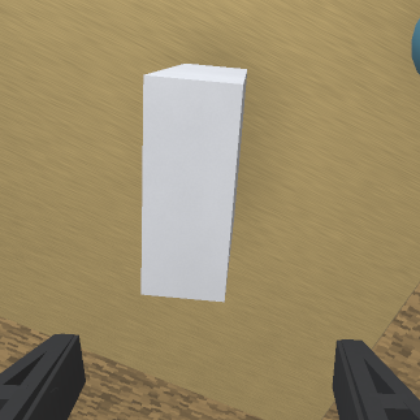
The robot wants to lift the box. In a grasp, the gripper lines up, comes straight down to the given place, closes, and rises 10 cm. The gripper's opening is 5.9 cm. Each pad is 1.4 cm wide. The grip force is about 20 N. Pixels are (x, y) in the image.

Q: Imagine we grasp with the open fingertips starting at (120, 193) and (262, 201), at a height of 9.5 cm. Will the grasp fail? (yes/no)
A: no
